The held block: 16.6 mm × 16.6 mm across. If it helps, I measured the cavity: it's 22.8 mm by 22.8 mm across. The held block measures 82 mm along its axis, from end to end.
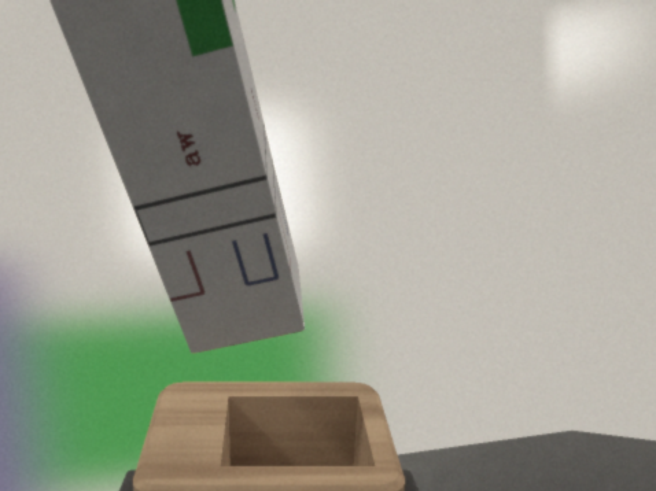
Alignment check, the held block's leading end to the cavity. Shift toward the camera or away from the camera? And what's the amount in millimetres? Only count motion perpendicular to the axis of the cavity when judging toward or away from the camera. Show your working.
Tip at (248, 311), cavity at (295, 428)
Gap along the axis ≈ 19.4 mm
Pushed straight in, it lands at (250, 424)
Its miss has a component of 4.1 px away from the camera
Scale that way ≈ 3.01 px/mm
Offset = 4.1 / 3.01 = 1.4 mm
Answer: toward, 1.4 mm

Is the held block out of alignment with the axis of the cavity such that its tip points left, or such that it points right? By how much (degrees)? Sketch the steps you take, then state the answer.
Tip at (248, 311)
30 mm back along its center line: (187, 115)
If it were straight, that would be at (245, 93)
The difference has a component of 54.2 px left
At about 7.91 px/mm, that's 54.2 / 7.91 = 6.9 mm
Its tail end leans asin(6.9 / 30) = 13° that way, so its tip points right
Answer: right, 13°

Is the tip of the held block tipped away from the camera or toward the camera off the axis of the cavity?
away

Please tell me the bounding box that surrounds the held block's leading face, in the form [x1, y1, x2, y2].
[197, 273, 300, 352]

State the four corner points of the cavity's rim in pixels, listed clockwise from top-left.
(228, 396), (358, 396), (375, 466), (220, 466)

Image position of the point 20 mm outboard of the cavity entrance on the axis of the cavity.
(297, 310)

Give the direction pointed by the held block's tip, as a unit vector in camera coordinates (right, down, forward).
[0.23, 0.70, 0.67]

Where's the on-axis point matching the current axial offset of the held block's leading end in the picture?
(297, 314)
